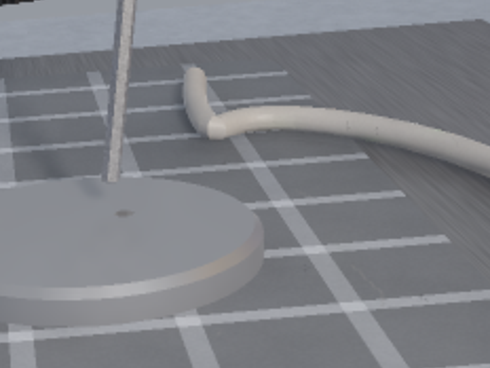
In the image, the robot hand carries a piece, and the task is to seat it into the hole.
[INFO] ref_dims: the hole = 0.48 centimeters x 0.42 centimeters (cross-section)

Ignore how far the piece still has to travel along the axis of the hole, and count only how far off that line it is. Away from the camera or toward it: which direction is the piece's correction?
Toward the camera.
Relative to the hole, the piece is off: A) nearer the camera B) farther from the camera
B
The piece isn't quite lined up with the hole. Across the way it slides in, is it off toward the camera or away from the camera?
away
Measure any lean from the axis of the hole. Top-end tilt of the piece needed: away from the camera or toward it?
The top end needs tilting 3° toward the camera.
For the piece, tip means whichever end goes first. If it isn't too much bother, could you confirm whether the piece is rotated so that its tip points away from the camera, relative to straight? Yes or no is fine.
No
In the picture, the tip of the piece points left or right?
left
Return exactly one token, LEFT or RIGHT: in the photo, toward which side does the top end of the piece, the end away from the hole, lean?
RIGHT
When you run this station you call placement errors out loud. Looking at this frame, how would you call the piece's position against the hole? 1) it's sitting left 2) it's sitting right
1
